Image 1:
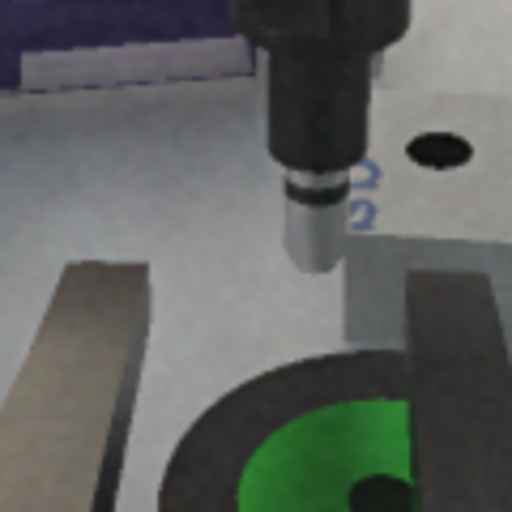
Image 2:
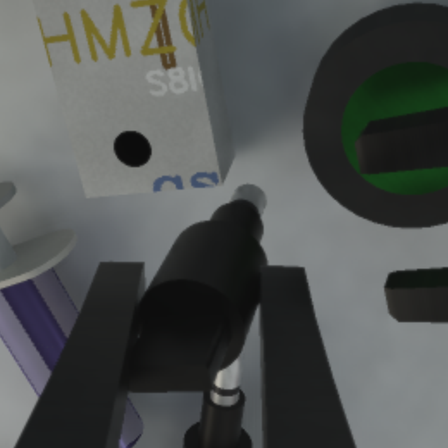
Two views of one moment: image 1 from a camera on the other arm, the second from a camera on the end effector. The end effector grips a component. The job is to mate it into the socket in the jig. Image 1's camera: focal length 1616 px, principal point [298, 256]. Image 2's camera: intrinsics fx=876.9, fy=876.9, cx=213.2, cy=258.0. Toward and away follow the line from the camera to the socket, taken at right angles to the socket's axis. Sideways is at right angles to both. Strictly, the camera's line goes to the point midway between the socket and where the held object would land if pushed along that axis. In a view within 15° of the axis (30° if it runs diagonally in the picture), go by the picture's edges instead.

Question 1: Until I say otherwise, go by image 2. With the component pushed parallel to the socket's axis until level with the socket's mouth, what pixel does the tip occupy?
[251, 195]
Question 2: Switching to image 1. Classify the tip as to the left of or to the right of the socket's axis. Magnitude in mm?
left, 13 mm
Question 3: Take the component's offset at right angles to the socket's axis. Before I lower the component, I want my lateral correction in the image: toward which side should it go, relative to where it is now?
The right.
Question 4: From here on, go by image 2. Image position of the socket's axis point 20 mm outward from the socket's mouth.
[101, 192]
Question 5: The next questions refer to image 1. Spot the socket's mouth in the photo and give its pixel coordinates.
[439, 150]
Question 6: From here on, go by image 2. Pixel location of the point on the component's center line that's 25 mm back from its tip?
[223, 255]
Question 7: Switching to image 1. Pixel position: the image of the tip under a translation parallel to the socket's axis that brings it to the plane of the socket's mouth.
[314, 262]
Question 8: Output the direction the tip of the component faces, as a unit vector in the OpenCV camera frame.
[-0.01, 0.81, 0.59]
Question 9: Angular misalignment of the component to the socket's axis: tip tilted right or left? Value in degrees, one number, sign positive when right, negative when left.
-1
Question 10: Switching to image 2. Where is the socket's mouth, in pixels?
[132, 149]
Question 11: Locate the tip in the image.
[251, 195]
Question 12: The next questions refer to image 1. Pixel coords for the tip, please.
[314, 260]
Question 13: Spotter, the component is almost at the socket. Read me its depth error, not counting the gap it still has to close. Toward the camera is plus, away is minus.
+21 mm
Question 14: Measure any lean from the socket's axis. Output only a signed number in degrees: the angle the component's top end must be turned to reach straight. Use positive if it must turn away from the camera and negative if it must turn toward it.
-2
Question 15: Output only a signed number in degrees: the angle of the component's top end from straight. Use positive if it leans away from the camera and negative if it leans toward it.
2
